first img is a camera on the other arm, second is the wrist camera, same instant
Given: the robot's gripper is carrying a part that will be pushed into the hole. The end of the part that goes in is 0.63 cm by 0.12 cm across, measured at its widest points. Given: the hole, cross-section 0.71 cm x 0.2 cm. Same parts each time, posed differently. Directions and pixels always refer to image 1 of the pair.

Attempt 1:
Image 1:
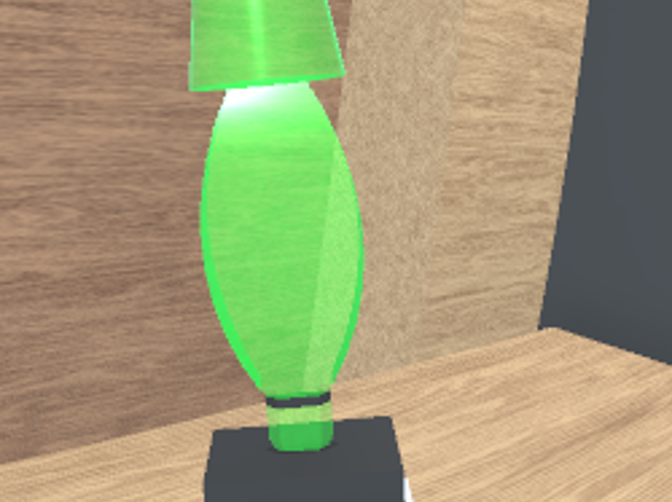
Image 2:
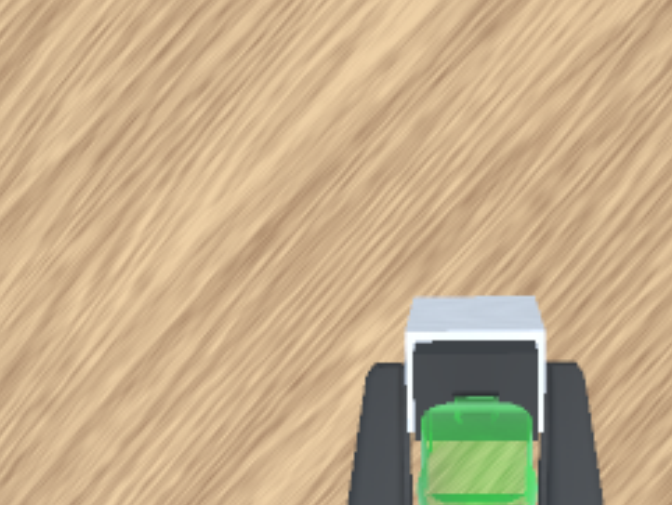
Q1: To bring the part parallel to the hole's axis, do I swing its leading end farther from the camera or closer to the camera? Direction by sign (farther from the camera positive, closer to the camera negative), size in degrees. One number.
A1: 0

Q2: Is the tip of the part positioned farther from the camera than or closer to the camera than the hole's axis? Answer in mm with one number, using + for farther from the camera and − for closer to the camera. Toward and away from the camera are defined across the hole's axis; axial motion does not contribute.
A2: 0
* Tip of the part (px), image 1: [302, 448]
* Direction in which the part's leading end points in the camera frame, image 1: [0.11, 0.97, 0.23]

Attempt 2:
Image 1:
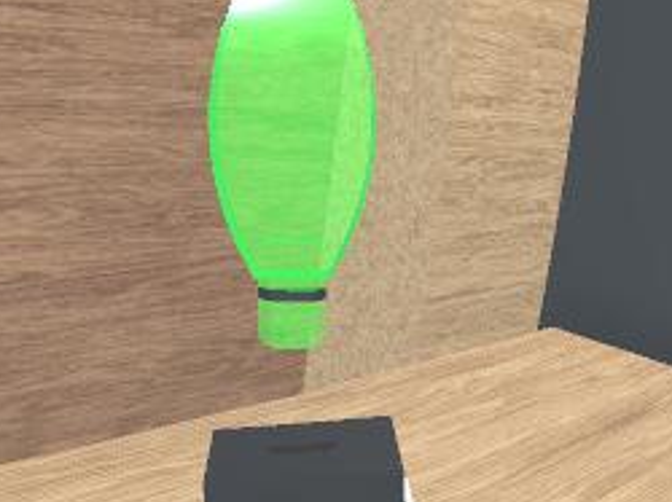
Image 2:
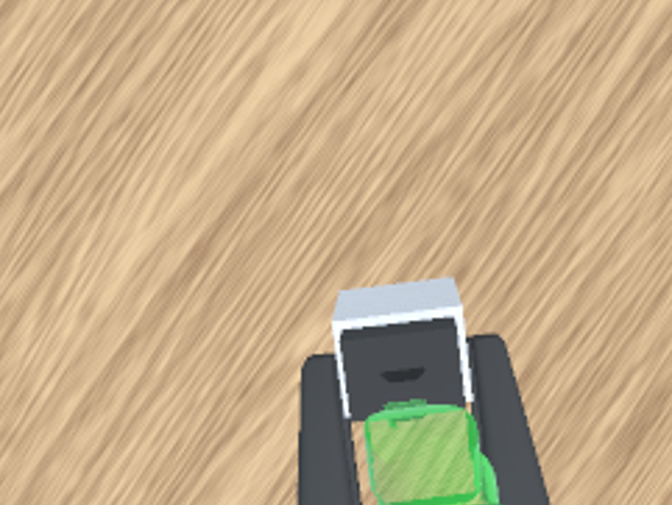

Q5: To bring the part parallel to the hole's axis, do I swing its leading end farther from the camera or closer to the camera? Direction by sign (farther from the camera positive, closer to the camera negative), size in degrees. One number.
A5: -1

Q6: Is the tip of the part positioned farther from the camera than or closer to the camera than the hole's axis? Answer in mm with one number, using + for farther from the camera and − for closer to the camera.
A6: -1
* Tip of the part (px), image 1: [291, 347]
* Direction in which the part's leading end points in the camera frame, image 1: [0.01, 0.97, 0.25]
